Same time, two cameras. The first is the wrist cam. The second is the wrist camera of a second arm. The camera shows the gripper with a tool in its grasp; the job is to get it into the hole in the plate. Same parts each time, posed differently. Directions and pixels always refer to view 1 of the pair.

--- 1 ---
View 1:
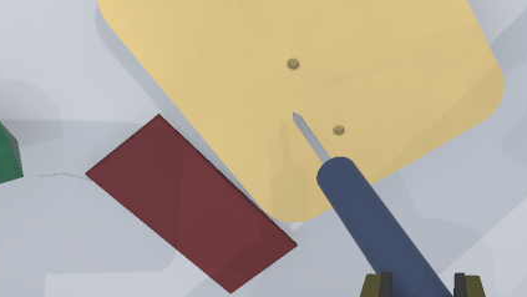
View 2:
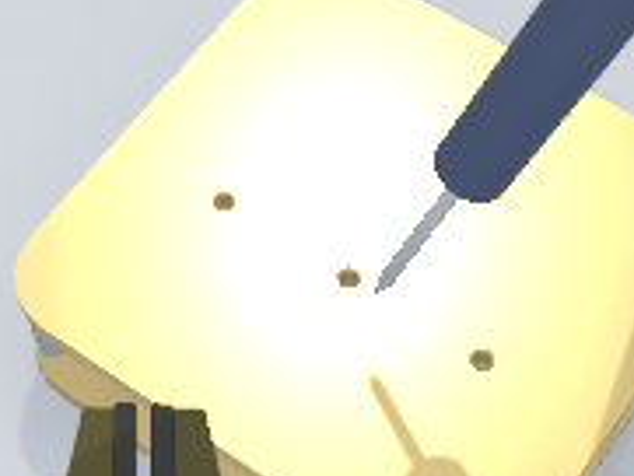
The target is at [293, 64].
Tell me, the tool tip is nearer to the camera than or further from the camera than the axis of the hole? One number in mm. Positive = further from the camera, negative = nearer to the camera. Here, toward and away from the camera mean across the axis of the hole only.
9
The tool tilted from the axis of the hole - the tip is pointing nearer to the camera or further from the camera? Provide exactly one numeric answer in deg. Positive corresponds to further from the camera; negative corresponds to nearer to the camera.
-5.8
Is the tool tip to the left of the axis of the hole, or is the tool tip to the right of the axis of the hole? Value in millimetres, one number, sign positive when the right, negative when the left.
-1

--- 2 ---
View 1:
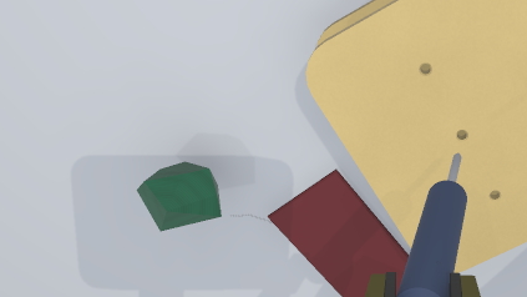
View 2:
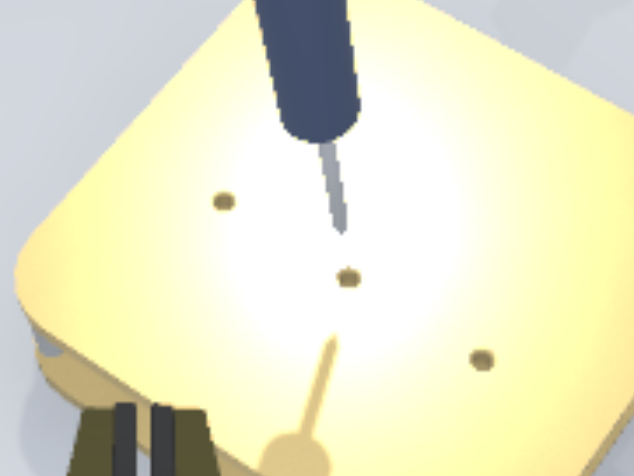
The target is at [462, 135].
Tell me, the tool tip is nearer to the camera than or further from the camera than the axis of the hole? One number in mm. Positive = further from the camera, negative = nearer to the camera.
0
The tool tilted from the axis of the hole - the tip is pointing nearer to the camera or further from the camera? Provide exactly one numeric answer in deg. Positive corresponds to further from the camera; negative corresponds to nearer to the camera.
2.6
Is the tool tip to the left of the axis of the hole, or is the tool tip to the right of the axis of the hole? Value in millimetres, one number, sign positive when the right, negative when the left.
-2
